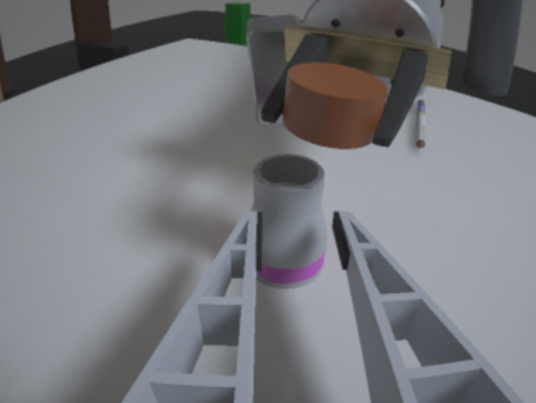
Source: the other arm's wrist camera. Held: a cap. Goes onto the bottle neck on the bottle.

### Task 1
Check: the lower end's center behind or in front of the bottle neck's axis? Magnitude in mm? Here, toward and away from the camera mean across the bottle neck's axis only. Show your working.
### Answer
Lower end at x=329, y=125, bottle neck at x=289, y=170
Gap along the axis ≈ 27.3 mm
Pushed straight on, it lands at x=324, y=181
Its miss has a component of 8.1 px toward the viewer
Scale that way ≈ 1.14 px/mm
Offset = 8.1 / 1.14 = 7.1 mm
Answer: 7.1 mm in front

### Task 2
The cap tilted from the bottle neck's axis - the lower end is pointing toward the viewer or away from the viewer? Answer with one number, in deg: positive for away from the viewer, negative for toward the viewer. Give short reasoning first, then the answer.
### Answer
If it were straight, the cap would be seen about 66° from end-on
It's seen about 65° from end-on
Its tail end leans 66 - 65 = 1° toward the viewer, so its lower end points away from the viewer
Answer: +1

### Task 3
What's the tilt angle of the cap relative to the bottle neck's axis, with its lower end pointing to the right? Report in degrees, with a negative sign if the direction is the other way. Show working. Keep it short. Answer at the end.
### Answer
Lower end at x=329, y=125
20 mm back along its center line: x=338, y=80
If it were straight, that would be at x=333, y=79
The difference has a component of 4.4 px to the right
At about 2.55 px/mm, that's 4.4 / 2.55 = 1.7 mm
Its tail end leans asin(1.7 / 20) = 5° that way, so its lower end points to the left
Answer: -5

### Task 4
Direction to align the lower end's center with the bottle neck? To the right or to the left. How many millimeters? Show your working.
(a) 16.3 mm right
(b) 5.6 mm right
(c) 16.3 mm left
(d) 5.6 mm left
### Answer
Lower end at x=329, y=125, bottle neck at x=289, y=170
Gap along the axis ≈ 27.3 mm
Pushed straight on, it lands at x=324, y=181
Its miss has a component of 35.7 px to the right
Scale that way ≈ 2.19 px/mm
Offset = 35.7 / 2.19 = 16.3 mm
Answer: c

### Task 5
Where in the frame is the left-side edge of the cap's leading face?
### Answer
x=282, y=118

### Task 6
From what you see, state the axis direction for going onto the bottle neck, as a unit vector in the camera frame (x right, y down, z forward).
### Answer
[-0.01, 0.83, 0.56]

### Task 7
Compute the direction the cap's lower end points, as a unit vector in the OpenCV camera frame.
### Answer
[-0.09, 0.80, 0.59]

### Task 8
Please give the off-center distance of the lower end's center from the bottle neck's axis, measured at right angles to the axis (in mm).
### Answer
17.7
